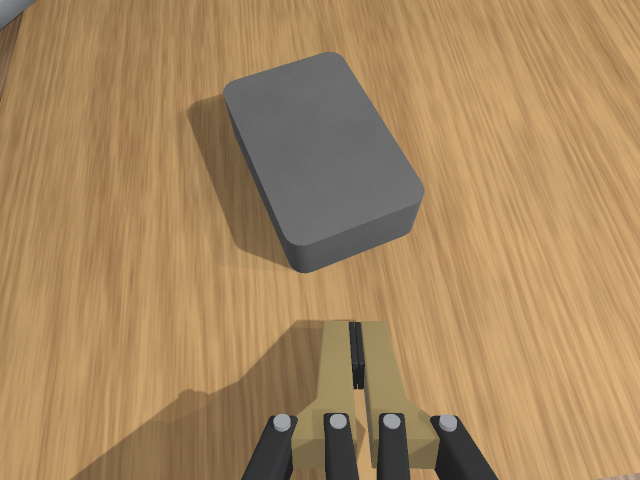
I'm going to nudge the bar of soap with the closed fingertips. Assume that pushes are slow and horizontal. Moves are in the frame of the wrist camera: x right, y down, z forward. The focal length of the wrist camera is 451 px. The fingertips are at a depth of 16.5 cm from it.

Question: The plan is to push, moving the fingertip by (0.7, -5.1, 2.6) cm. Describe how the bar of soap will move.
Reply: It slides, and turns counterclockwise by about 10° (seen from above).
